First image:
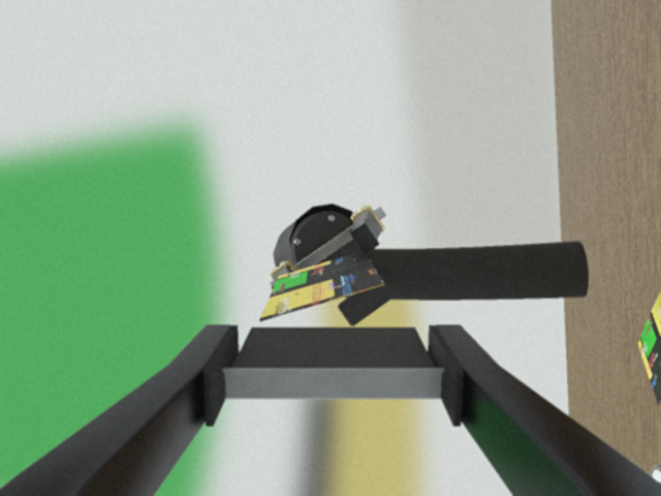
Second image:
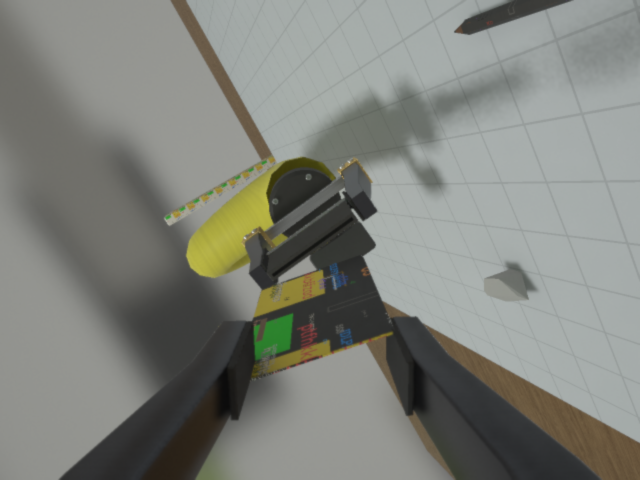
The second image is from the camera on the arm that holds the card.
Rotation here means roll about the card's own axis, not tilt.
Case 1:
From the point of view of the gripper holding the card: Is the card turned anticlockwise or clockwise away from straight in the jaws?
anticlockwise

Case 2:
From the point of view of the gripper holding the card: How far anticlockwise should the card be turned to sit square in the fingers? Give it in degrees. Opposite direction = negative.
-18
